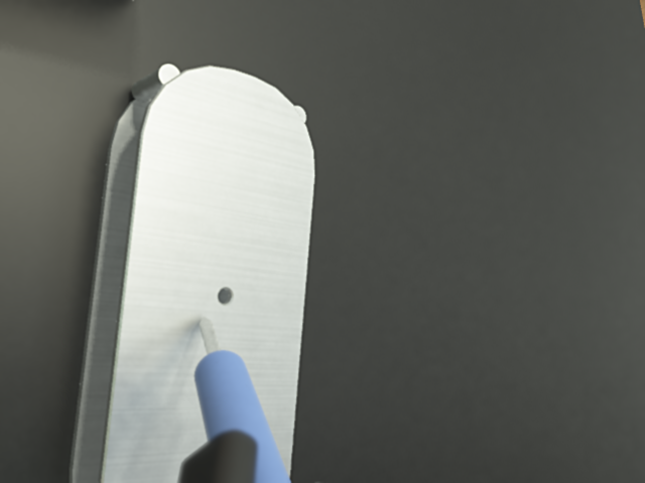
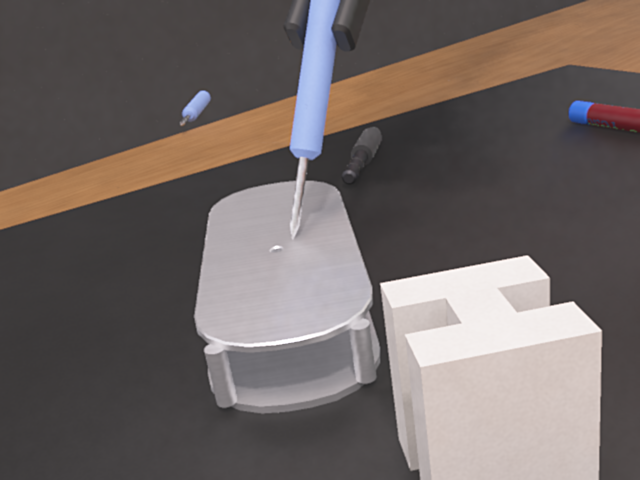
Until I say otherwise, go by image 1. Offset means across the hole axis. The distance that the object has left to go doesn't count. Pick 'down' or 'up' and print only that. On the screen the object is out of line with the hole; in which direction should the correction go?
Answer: up
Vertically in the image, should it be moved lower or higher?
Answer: Higher
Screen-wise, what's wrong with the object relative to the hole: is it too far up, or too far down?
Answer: It's too far down on the screen.
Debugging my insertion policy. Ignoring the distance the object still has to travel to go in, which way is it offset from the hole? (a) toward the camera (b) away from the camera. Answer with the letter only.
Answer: a
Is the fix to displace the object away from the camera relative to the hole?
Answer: Yes
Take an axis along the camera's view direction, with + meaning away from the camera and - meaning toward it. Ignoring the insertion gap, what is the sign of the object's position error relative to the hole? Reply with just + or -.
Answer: -
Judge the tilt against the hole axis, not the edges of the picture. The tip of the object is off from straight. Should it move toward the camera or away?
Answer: toward
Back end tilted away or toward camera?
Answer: toward
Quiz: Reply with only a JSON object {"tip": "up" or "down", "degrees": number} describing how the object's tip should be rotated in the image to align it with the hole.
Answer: {"tip": "down", "degrees": 21}
